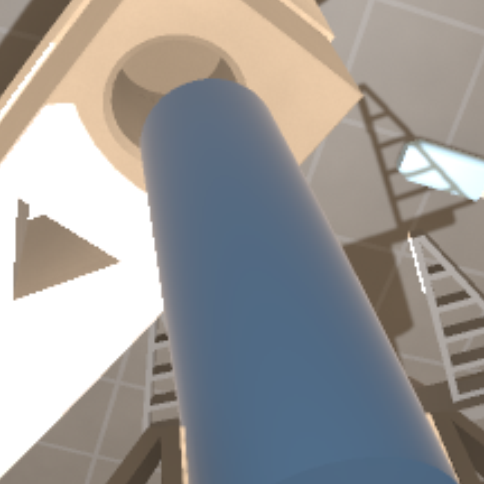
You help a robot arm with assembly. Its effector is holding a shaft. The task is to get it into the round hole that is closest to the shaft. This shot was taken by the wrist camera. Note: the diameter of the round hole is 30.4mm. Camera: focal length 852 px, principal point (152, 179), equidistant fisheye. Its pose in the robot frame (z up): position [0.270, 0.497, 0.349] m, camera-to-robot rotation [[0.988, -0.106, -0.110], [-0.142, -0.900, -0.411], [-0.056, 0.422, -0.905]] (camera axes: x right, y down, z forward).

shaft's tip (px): (209, 143)
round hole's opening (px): (175, 103)
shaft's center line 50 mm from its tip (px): (248, 264)
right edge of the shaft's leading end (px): (276, 132)
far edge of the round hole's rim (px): (184, 160)
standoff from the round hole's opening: 17.1 mm
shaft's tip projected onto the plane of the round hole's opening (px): (203, 112)
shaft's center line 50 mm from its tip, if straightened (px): (232, 275)

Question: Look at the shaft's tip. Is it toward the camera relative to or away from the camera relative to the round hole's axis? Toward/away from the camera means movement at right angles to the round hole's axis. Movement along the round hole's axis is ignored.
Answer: away

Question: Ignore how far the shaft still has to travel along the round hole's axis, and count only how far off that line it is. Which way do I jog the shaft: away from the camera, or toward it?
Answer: toward

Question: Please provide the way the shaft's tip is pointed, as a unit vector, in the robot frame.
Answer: [-0.12, 0.03, -0.99]

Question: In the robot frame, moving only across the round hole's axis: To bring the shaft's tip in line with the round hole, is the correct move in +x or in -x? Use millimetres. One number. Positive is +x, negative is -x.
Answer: -6.1

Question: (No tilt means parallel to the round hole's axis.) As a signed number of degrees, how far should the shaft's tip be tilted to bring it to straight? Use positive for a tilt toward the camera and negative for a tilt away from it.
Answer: +2°

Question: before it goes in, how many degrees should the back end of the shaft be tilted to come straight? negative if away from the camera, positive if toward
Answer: -2°

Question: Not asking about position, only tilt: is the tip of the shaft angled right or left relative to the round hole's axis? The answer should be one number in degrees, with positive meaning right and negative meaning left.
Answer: -3

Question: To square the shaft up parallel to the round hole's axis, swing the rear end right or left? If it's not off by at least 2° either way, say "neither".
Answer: left

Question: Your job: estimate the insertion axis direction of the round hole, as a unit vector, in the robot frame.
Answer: [-0.07, 0.07, -1.00]
